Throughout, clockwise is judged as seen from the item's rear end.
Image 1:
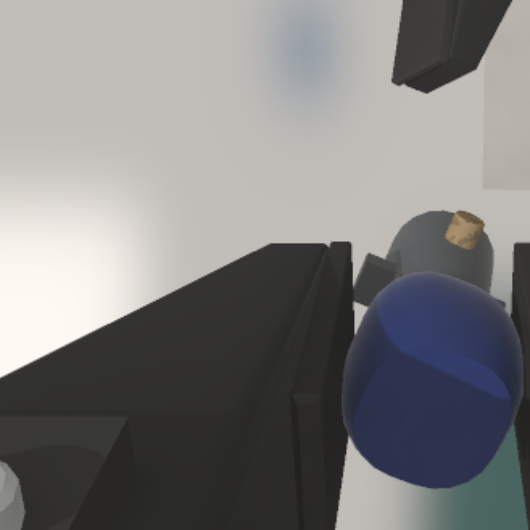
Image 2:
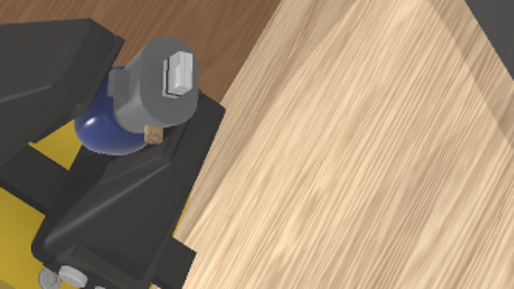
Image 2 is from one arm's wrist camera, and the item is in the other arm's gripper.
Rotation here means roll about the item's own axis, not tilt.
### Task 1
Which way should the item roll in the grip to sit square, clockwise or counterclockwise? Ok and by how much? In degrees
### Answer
counterclockwise, 23°
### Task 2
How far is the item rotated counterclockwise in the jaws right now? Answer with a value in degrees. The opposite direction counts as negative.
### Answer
-23
